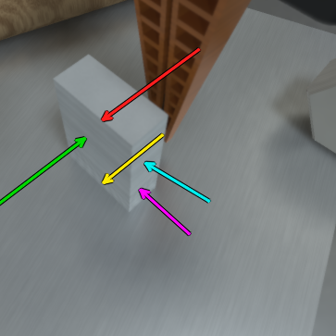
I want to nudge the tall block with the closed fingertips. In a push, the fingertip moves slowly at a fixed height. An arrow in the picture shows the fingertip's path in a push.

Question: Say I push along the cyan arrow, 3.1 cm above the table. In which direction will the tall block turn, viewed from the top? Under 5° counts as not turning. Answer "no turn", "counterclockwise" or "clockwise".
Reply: no turn
